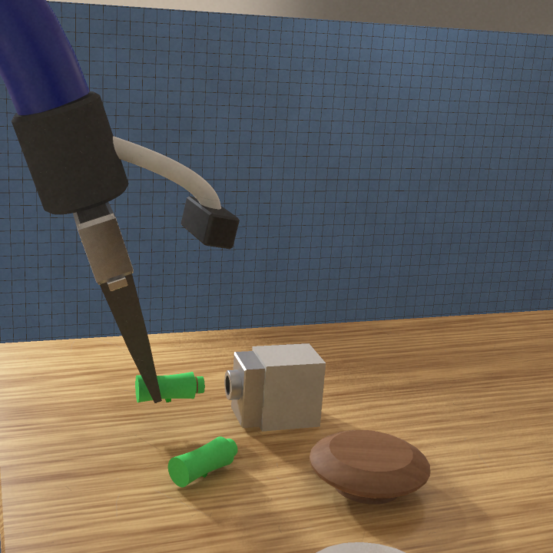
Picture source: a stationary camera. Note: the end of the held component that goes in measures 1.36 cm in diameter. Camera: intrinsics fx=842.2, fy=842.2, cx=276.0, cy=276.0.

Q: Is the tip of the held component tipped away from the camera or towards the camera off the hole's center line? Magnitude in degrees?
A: 0°
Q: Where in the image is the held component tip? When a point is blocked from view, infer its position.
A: [203, 384]
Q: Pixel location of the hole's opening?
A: [227, 385]
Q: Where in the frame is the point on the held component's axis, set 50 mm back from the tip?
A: [140, 388]
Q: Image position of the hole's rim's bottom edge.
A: [228, 394]
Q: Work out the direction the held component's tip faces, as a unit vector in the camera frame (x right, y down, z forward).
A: [0.96, -0.03, 0.29]
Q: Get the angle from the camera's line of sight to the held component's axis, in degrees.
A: 78°
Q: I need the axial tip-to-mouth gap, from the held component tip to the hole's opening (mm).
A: 18.9 mm
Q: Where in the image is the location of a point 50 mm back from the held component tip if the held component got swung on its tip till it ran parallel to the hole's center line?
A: [140, 388]
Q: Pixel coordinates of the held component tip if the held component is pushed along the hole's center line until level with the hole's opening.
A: [226, 383]
